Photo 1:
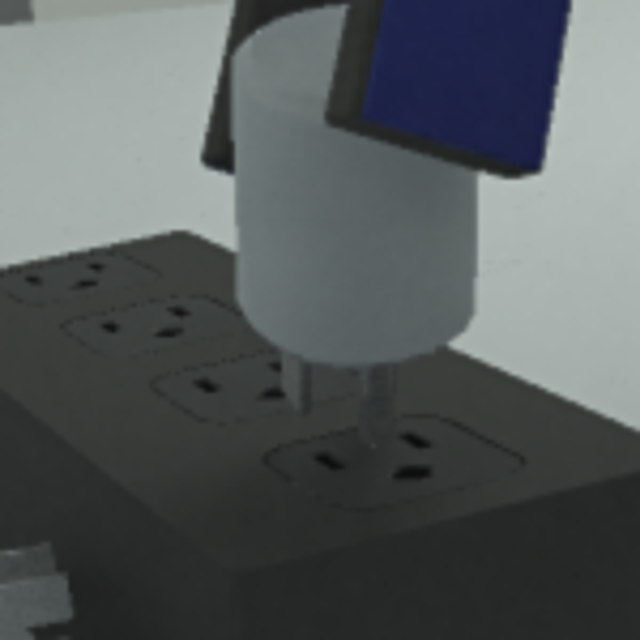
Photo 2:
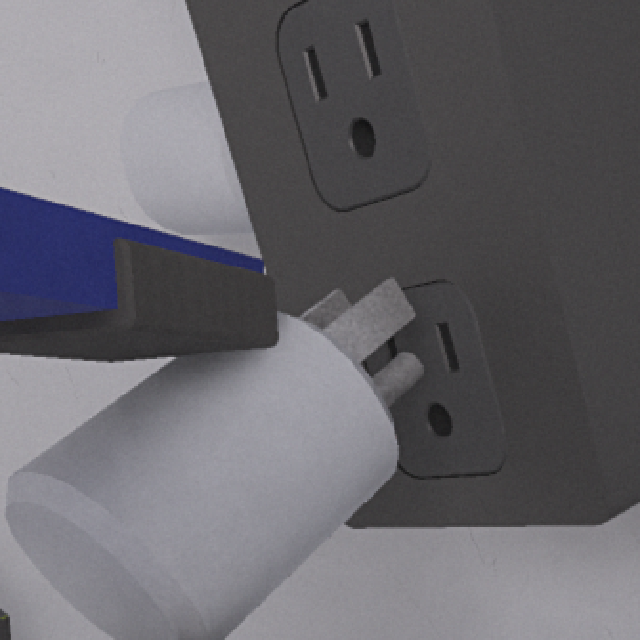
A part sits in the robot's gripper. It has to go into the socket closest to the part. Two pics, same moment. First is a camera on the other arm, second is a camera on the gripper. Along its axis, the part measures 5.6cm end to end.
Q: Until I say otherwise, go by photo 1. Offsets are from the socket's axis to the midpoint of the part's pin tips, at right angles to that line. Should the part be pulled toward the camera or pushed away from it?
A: pulled
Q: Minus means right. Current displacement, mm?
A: 4 mm
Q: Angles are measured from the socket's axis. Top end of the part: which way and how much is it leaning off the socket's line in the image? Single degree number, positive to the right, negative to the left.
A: 7°
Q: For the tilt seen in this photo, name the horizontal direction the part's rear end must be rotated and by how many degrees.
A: Left, 7°
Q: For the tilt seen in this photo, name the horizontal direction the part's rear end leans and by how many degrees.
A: Right, 7°
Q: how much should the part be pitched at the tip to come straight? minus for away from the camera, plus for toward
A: +19°
